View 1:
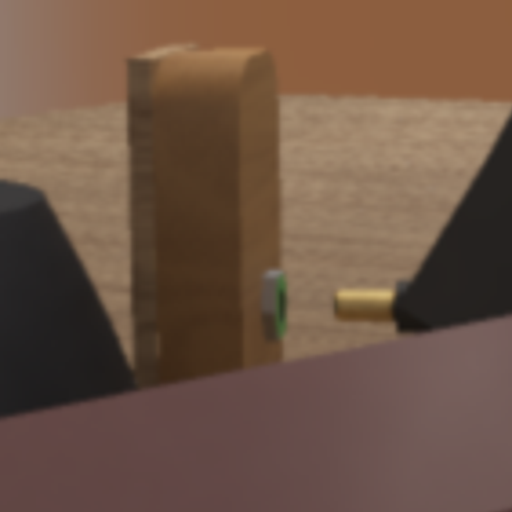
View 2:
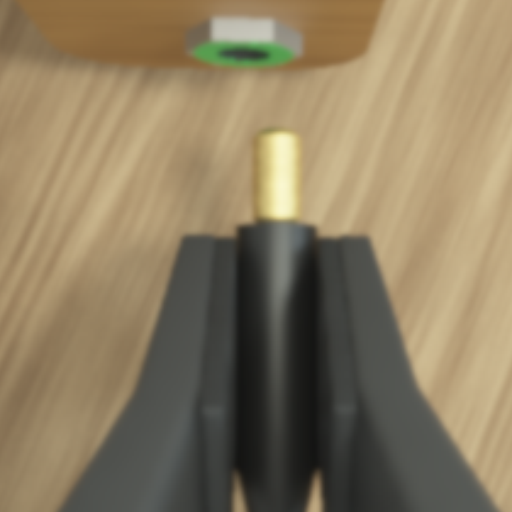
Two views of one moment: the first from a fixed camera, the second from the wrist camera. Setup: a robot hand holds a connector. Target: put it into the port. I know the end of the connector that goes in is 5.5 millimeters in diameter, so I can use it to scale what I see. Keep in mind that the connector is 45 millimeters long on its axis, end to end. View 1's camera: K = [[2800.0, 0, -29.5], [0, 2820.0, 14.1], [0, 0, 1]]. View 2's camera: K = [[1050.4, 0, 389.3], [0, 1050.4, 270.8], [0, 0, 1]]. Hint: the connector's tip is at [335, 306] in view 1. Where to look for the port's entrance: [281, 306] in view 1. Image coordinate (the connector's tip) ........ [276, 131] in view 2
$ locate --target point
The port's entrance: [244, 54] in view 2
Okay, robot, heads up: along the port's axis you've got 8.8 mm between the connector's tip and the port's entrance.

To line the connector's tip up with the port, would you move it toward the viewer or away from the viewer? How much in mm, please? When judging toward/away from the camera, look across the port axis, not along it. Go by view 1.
3.8 mm toward
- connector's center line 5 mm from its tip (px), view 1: [363, 306]
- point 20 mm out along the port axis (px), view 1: [396, 308]
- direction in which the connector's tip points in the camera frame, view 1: [-0.96, 0.01, 0.28]
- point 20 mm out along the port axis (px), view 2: [243, 227]
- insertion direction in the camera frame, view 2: [-0.01, -1.00, 0.05]
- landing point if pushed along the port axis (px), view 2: [276, 56]
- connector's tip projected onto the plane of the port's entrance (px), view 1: [285, 305]
